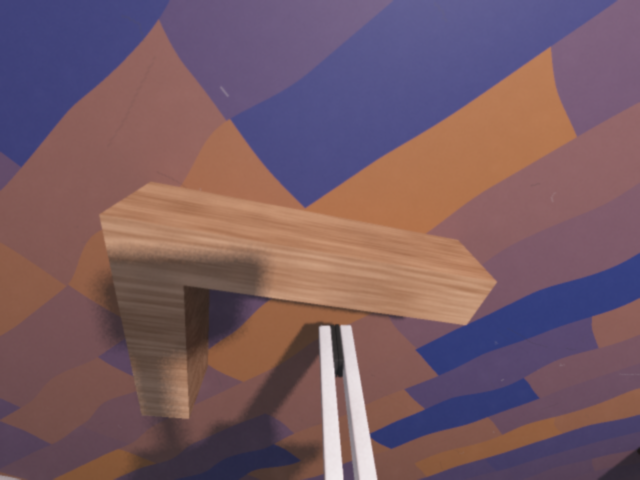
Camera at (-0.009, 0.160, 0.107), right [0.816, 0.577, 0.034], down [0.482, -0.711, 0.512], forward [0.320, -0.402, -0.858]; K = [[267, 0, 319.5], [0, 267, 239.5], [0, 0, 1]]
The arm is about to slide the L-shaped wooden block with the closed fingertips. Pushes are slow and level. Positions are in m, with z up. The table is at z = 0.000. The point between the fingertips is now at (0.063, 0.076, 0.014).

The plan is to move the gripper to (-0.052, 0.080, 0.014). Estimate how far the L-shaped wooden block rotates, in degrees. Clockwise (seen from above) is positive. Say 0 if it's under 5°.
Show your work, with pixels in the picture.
The push goes from (334, 332) to (88, 207).
In the picture, it goes mostly left.
The center of mass is at (249, 290).
The push's line passes through the center of mass.
Pushing left, through the center of mass, slides it with almost no turn.
Answer: 0
